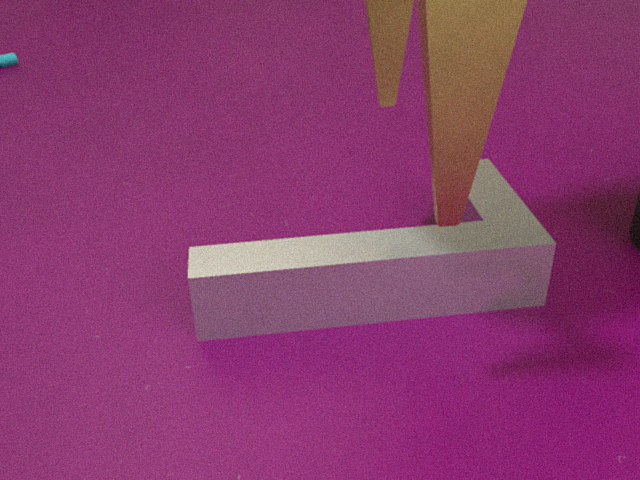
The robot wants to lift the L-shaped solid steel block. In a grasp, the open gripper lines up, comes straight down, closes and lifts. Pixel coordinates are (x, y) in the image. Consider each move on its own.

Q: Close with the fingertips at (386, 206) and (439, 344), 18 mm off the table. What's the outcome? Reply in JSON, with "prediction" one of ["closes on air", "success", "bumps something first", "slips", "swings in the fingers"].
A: {"prediction": "success"}

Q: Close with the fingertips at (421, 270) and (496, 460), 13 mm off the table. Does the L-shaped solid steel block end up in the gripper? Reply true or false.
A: false

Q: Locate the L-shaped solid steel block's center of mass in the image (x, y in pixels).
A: (405, 258)

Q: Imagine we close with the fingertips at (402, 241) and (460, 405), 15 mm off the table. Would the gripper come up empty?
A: No

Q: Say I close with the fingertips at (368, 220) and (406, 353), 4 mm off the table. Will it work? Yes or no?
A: Yes

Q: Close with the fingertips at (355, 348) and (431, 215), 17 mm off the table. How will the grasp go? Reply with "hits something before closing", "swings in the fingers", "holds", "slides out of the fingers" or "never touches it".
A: swings in the fingers

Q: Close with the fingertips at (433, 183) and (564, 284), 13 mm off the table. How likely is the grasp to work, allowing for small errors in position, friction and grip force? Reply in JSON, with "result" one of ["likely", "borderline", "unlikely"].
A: {"result": "borderline"}

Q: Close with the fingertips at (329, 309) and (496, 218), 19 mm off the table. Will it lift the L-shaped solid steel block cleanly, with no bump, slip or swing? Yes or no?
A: No
